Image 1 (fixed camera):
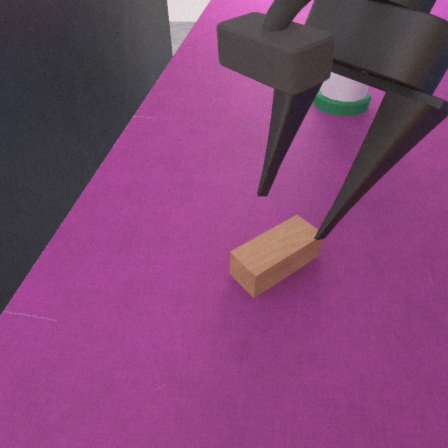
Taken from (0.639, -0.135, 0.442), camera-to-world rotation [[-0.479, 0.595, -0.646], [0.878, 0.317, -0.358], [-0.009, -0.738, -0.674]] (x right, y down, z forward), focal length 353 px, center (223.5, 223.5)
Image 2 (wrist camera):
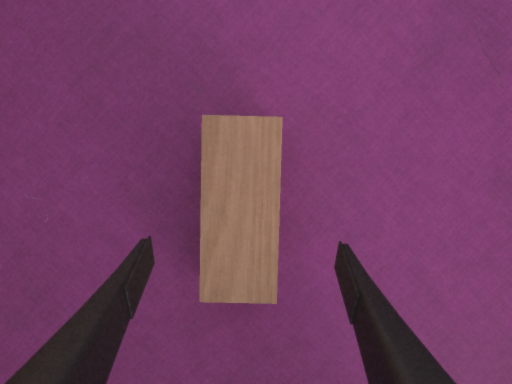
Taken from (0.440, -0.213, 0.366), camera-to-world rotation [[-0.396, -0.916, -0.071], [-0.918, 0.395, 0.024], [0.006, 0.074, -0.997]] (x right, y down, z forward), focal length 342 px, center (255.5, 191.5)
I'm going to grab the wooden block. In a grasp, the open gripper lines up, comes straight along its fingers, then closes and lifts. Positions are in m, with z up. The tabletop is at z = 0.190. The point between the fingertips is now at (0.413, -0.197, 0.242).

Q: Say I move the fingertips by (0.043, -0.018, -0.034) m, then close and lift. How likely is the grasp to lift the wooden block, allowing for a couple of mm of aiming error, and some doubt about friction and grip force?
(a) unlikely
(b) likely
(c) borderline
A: b

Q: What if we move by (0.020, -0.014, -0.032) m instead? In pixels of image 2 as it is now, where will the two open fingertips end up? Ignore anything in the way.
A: (183, 179) and (330, 183)

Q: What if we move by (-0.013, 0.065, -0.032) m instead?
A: (57, 313) and (201, 316)

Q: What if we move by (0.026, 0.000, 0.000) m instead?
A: (123, 182) and (309, 187)

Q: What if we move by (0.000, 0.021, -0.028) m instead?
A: (128, 253) and (278, 256)
